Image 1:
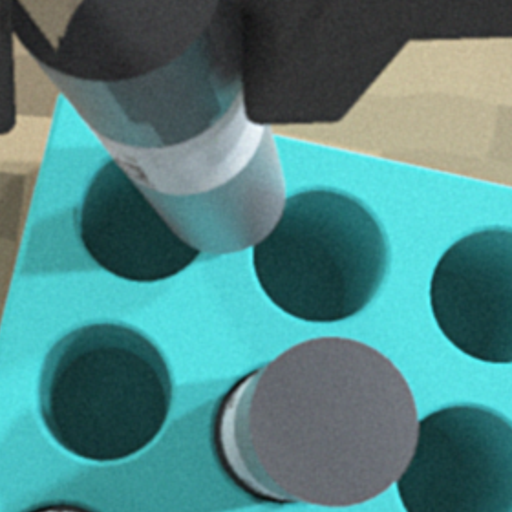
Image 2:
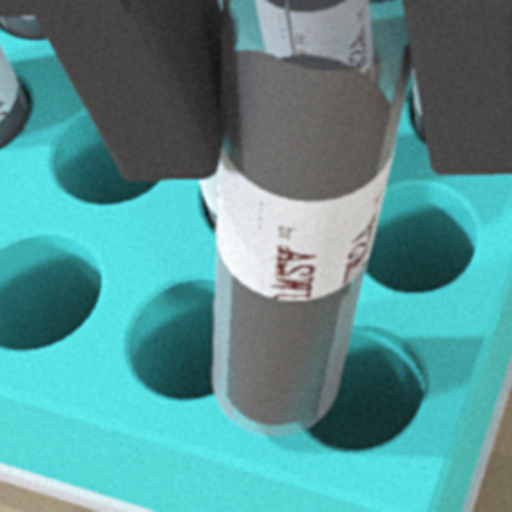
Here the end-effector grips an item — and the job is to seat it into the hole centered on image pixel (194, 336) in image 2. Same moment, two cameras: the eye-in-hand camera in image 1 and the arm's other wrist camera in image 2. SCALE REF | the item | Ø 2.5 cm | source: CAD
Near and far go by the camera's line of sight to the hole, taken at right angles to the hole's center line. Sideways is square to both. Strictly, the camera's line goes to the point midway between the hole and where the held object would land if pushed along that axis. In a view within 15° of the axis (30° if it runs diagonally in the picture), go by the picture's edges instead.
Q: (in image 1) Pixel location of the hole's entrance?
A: (320, 255)
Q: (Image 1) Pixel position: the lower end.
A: (223, 193)
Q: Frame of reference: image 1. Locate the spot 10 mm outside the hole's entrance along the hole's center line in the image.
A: (326, 247)
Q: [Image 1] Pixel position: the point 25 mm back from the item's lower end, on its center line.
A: (209, 166)
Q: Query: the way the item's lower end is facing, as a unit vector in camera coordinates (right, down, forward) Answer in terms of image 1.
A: [0.16, 0.18, 0.97]
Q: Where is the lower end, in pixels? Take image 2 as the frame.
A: (276, 377)
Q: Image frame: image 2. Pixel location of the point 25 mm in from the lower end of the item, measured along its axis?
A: (283, 326)
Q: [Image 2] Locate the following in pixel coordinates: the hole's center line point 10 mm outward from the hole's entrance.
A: (186, 315)
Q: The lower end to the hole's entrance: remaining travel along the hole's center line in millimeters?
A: 8.1 mm
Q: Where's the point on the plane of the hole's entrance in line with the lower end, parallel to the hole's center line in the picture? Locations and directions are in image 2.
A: (281, 393)
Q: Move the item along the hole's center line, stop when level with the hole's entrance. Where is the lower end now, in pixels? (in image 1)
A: (220, 201)
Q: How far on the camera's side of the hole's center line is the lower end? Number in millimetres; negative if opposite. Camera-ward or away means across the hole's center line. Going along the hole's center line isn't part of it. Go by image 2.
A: 19.3
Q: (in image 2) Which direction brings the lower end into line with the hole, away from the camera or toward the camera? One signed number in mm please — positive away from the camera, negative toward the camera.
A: 19.3
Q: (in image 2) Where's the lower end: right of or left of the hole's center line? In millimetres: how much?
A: 12.7 mm right
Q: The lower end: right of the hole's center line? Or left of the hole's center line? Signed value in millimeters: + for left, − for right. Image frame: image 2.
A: -12.7
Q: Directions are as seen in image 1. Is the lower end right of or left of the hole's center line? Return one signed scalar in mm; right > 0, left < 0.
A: -20.2
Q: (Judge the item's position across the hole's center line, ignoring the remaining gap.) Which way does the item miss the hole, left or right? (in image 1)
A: left
